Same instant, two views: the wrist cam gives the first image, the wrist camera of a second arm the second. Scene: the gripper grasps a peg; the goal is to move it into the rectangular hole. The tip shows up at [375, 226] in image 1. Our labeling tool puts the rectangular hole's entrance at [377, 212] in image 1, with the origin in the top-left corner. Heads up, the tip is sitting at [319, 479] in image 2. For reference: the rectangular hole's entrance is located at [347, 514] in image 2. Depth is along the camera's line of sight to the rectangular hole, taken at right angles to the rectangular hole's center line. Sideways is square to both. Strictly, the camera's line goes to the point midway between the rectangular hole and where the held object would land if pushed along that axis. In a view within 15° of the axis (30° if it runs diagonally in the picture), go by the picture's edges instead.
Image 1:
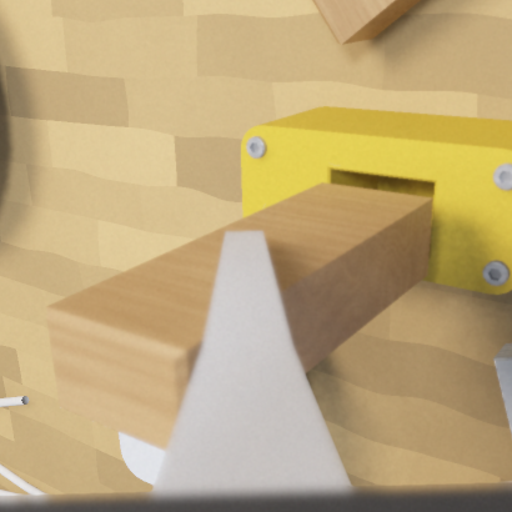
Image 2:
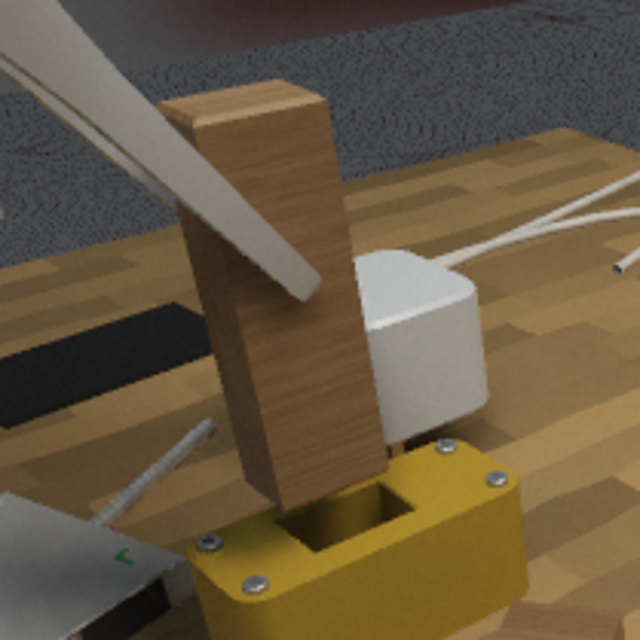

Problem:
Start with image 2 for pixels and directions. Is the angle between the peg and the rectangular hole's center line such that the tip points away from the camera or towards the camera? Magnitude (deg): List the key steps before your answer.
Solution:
If it were straight, the peg would be seen about 60° from end-on
It's seen about 60° from end-on
Its back end leans 60 - 60 = 0°
Answer: 0°
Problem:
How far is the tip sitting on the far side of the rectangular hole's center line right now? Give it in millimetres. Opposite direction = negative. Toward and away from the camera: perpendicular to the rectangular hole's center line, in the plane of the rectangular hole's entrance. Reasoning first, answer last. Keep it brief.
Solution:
Image 2: tip at [319, 479], rectangular hole at [347, 514]
Image 1: tip at [375, 226], rectangular hole at [377, 212]
Let g be the gap along the axis, d the offset away from image 2's camera, and s the offset to the right in image 2
s ≈ -4.5 mm
In image 2 it looks 8.7 mm out along the axis: 0.85 g + 0.52 d = 8.7
In image 1 it looks 2.5 mm across the axis (down is positive): 0.5 d - 0.86 s = 2.5
Solving: g = 11.9 mm, d = -2.7 mm
Answer: -2.7
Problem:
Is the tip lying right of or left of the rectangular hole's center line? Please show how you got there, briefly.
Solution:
Tip at [319, 479], rectangular hole at [347, 514]
Gap along the axis ≈ 11.9 mm
Pushed straight in, it lands at [328, 524]
Its miss has a component of 20.3 px left
Scale that way ≈ 4.52 px/mm
Offset = 20.3 / 4.52 = 4.5 mm
Answer: Left
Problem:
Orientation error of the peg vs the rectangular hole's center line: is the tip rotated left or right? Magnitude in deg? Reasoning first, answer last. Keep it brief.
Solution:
Tip at [319, 479]
50 mm back along its center line: [274, 265]
If it were straight, that would be at [274, 265]
The difference has a component of 0.0 px right
At about 5.24 px/mm, that's 0.0 / 5.24 = 0.0 mm
Its back end leans asin(0.0 / 50) = 0° that way
Answer: 0°
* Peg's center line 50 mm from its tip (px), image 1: [245, 304]
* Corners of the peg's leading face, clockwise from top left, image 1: [329, 187], [429, 201], [424, 267], [328, 248]
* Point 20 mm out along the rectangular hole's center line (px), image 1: [337, 235]
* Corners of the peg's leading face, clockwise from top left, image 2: [254, 486], [349, 449], [383, 473], [287, 512]
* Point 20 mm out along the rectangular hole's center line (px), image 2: [332, 439]
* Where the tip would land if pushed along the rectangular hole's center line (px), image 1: [398, 212]
